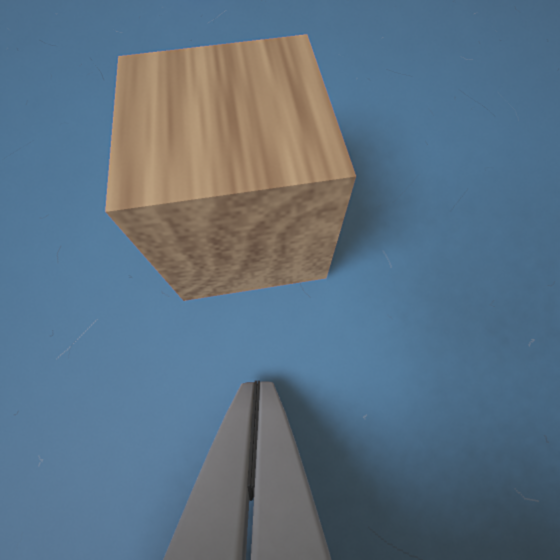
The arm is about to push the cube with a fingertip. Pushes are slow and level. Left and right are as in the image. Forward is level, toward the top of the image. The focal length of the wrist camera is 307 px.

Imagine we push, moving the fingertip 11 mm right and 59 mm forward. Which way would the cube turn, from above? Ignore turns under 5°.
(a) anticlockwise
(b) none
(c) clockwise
a

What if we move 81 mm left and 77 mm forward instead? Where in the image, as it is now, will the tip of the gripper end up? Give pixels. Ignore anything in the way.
[95, 220]

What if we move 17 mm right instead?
[304, 387]
